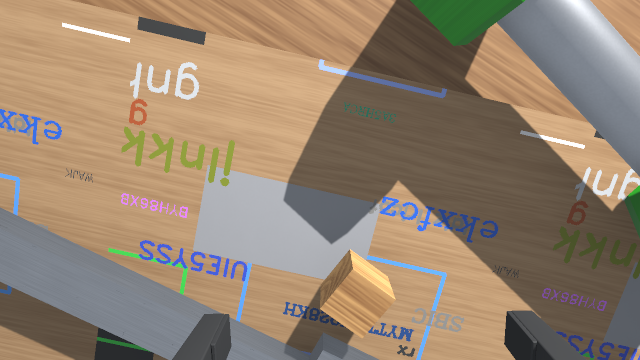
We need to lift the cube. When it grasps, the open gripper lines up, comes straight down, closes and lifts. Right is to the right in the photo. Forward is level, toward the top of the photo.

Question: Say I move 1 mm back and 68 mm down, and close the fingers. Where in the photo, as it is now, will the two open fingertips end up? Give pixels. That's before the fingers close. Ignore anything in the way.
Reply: (267, 246) and (438, 244)

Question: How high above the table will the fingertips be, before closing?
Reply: 3 mm

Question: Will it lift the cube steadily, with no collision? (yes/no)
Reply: no

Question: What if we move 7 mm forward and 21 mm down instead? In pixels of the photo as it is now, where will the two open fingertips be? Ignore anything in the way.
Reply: (244, 275) and (479, 272)

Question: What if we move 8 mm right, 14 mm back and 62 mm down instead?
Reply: (282, 280) and (457, 278)

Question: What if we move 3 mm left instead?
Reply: (219, 329) and (493, 327)

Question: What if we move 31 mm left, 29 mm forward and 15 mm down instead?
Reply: (138, 216) and (389, 212)

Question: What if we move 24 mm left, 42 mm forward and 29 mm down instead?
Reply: (173, 167) and (403, 162)

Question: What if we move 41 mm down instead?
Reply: (255, 270) and (458, 267)

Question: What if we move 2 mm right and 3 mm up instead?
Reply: (235, 336) and (518, 334)
